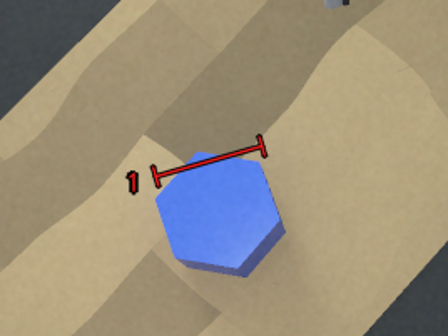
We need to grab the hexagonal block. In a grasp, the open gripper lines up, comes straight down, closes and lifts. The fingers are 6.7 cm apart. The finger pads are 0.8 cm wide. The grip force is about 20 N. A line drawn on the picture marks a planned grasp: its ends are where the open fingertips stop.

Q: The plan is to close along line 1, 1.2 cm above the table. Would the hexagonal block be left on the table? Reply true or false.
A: true
